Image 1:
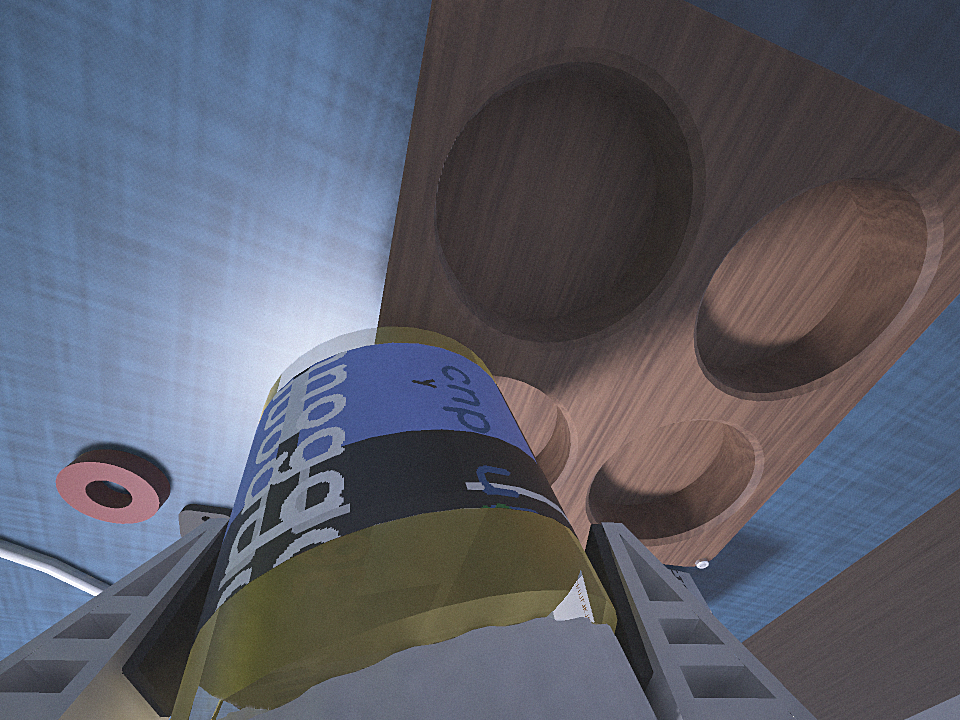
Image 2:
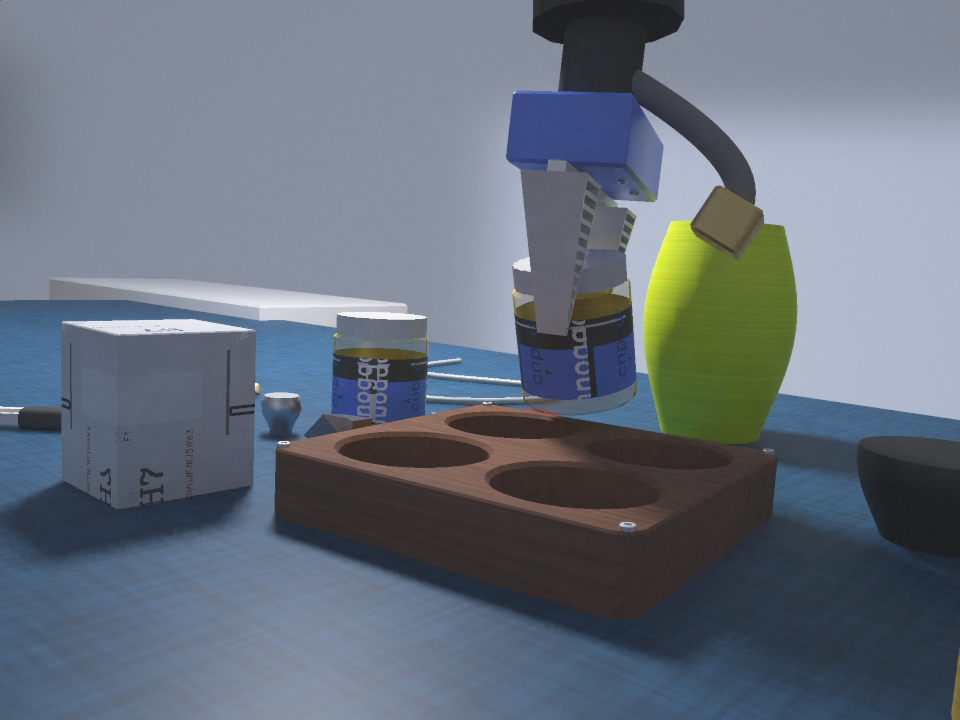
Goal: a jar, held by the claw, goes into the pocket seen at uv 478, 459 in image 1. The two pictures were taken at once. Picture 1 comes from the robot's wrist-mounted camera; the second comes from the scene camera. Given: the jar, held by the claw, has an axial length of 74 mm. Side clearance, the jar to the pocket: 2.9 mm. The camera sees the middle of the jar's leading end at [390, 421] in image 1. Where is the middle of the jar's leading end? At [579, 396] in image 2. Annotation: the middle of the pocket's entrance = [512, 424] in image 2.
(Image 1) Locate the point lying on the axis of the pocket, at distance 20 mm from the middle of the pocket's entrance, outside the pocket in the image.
[483, 507]
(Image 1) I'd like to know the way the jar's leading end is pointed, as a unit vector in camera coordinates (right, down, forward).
[-0.28, -0.55, 0.79]
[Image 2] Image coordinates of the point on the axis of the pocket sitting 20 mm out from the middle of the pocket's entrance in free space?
[514, 385]
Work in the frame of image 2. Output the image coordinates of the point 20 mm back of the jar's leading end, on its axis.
[576, 360]
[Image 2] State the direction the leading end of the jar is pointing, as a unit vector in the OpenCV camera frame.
[0.11, 0.95, 0.28]
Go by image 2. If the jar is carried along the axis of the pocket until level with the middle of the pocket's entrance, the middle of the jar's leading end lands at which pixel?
[578, 422]
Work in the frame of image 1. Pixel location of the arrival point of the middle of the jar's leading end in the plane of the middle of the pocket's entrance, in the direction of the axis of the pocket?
[397, 392]
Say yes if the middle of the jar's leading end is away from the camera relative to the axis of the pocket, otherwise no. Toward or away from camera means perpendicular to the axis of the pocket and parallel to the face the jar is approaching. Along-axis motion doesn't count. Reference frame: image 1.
No
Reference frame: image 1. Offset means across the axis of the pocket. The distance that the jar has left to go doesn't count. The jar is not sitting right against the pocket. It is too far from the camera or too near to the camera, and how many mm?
Too near to the camera, by 27 mm.
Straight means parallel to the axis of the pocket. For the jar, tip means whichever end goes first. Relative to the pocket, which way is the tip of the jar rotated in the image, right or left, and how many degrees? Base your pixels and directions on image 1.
Left, 12.3 degrees
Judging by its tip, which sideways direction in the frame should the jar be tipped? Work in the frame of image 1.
Right
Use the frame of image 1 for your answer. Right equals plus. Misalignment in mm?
-27 mm
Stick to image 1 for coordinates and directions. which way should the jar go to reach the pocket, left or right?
right
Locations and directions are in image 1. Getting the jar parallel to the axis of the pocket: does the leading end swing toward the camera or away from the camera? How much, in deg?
4.9° away
